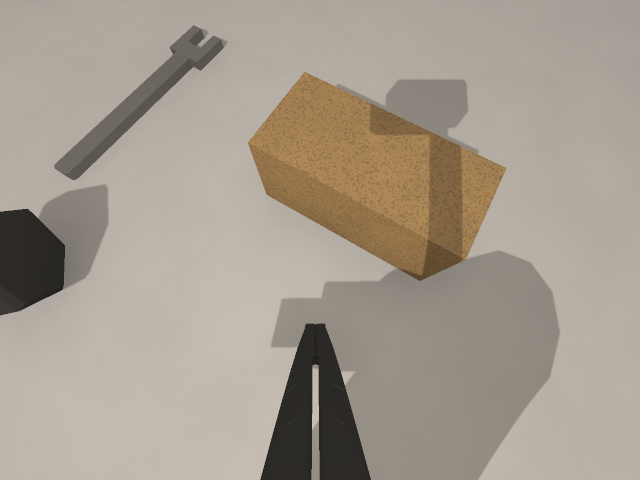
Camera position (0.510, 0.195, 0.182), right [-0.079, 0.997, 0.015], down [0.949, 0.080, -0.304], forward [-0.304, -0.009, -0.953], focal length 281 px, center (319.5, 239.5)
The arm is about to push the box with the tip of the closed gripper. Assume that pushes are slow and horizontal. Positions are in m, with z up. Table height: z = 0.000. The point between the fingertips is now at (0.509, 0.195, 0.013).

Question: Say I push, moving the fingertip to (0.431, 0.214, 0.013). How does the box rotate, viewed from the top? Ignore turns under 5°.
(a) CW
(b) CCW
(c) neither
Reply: c
